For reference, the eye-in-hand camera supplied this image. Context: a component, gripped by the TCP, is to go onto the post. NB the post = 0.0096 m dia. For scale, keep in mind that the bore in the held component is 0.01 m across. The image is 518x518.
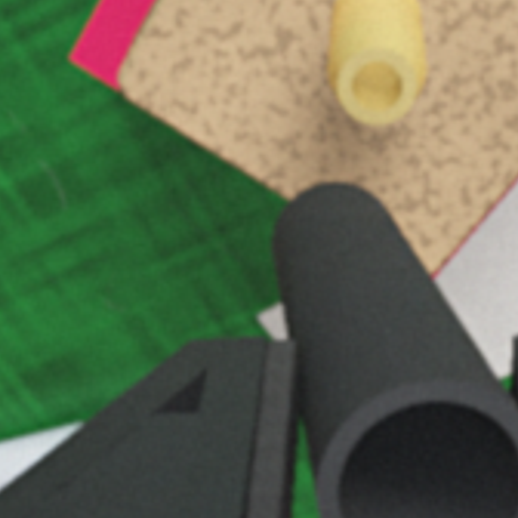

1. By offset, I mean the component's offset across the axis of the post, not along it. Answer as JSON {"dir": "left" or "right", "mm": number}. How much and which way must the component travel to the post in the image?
{"dir": "right", "mm": 3.8}

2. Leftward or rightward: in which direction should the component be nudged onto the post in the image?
Rightward

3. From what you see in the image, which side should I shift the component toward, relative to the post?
The right

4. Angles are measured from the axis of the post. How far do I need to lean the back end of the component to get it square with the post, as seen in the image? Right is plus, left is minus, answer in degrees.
-7°

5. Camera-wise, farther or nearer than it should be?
Farther

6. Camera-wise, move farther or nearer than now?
Nearer

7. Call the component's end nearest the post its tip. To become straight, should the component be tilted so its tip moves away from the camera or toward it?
It should be tilted so its tip moves toward the camera.

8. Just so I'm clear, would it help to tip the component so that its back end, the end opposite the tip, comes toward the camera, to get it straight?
No
